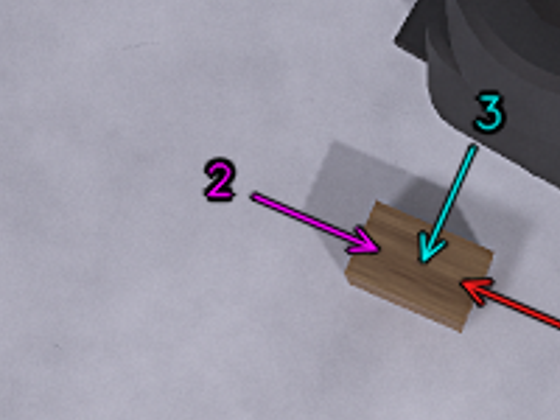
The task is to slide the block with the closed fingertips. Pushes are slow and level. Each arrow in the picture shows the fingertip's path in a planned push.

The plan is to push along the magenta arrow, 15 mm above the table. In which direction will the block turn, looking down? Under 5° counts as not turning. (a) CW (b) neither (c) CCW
b

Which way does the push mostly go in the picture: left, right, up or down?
right
